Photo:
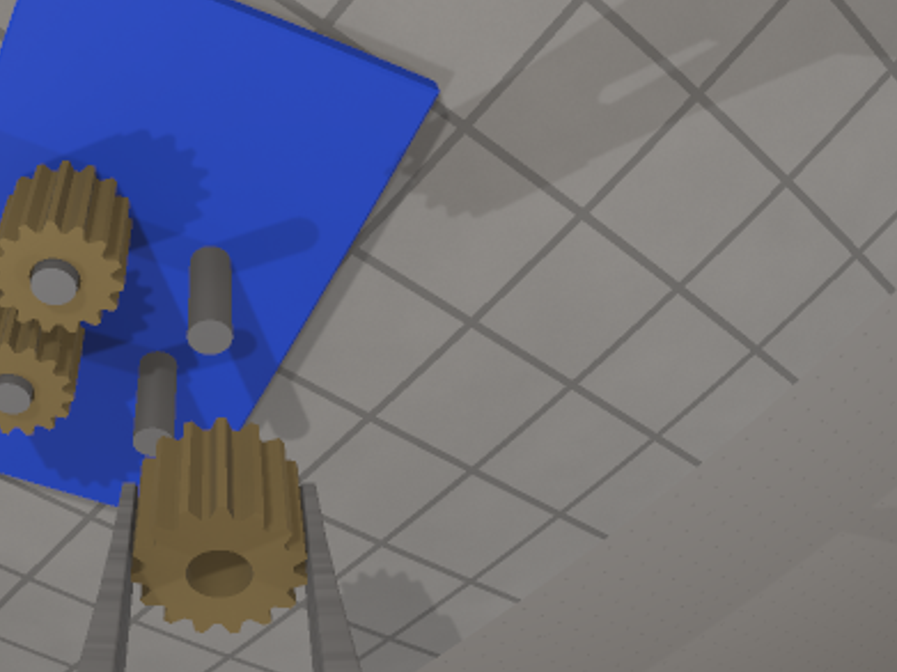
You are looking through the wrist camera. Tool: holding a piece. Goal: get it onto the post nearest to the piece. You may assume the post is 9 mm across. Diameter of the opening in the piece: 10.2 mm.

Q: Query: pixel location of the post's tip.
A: (209, 337)
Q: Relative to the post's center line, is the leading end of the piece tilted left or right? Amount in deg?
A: 0 degrees
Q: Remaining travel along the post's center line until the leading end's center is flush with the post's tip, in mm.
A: 38.1 mm
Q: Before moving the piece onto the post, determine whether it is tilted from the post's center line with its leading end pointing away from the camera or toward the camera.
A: Away
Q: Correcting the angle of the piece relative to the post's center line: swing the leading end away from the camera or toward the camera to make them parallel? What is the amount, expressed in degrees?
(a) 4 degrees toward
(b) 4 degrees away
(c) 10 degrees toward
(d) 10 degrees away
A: c
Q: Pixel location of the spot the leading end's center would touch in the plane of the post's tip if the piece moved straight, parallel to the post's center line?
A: (218, 338)
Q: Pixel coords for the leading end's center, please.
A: (219, 482)
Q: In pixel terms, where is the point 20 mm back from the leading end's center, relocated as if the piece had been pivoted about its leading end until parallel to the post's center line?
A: (219, 576)
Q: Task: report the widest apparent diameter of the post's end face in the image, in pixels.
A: 45 px
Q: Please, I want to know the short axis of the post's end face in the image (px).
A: 34 px
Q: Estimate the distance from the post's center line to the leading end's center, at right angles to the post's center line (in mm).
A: 1.8 mm
